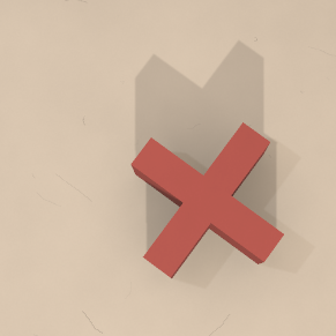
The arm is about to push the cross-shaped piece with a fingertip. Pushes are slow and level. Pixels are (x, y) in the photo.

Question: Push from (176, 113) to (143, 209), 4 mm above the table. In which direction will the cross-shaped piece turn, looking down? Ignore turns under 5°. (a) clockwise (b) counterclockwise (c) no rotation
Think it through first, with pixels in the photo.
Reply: In the photo, it goes mostly down.
The center of mass is at (206, 203).
The push's line passes left of the center of mass.
Pushing down, left of the center of mass, turns it counterclockwise.
Answer: b
